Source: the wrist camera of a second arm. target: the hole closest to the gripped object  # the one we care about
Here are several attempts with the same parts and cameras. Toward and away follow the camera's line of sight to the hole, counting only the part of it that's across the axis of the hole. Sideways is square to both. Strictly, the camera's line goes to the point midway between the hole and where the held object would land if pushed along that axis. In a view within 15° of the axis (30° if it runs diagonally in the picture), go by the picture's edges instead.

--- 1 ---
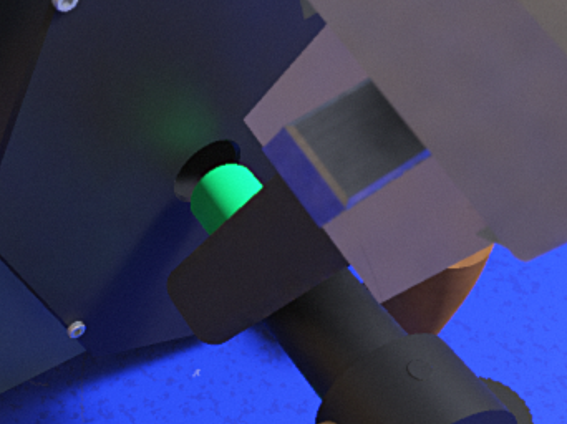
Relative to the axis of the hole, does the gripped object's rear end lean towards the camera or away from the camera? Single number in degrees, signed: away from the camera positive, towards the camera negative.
-8

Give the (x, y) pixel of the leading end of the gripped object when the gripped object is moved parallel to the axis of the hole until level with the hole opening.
(206, 177)

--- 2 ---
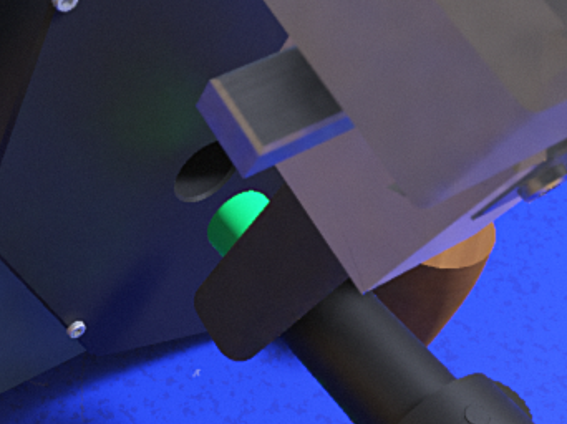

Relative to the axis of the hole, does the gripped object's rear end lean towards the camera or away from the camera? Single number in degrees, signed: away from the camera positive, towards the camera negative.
0

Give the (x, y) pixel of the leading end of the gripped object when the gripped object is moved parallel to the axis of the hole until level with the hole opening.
(205, 186)

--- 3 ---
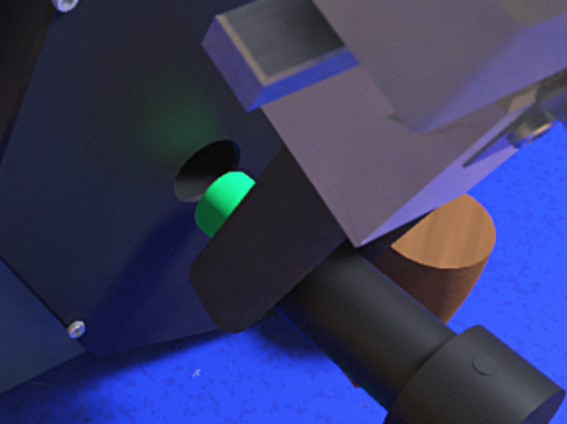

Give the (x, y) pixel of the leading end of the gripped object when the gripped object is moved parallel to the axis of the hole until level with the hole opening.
(205, 183)

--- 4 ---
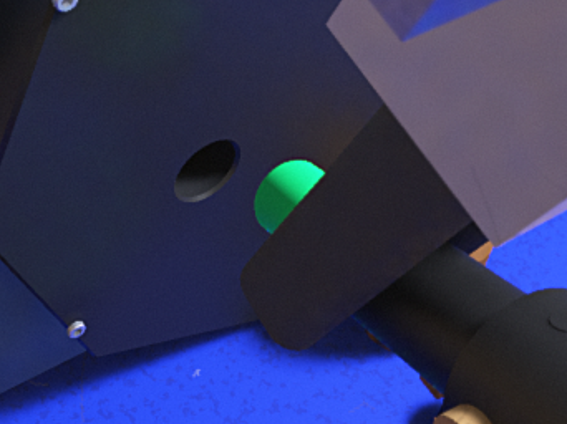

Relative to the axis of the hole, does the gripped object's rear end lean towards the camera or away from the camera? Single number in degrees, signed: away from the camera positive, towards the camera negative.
-17

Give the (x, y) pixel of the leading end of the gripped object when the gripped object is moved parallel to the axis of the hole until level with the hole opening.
(211, 120)
